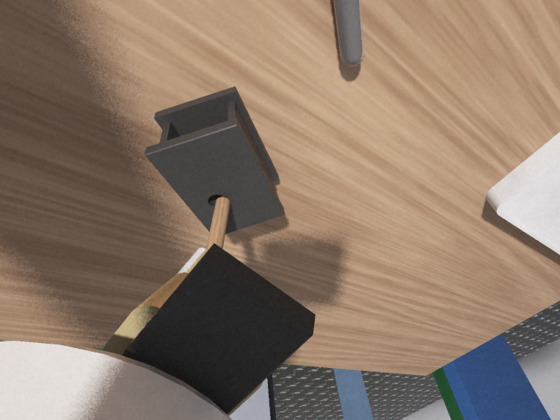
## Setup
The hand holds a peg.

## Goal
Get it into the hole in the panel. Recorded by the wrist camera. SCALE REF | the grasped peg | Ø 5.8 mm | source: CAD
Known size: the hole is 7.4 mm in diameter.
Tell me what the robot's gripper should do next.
Tilt the peg's rear end 7° to the right, pivoting on its tip. Move the peg 2 mm to the left. Then slide it straight in.

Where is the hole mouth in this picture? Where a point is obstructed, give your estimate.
(217, 201)

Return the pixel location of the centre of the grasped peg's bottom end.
(223, 201)

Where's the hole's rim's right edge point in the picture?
(226, 201)

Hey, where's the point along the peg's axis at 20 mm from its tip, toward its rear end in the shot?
(216, 237)

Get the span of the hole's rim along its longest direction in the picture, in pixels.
18 px

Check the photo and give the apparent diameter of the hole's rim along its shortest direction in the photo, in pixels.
13 px

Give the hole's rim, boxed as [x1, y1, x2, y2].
[208, 194, 226, 207]

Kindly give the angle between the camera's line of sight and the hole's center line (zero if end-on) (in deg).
43°

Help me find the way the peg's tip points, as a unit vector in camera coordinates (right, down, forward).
[-0.11, -0.72, 0.68]

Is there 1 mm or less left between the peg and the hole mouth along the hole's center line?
yes

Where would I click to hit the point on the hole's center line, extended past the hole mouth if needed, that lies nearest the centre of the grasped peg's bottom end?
(217, 201)

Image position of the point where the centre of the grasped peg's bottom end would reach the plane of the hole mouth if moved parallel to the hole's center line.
(223, 200)
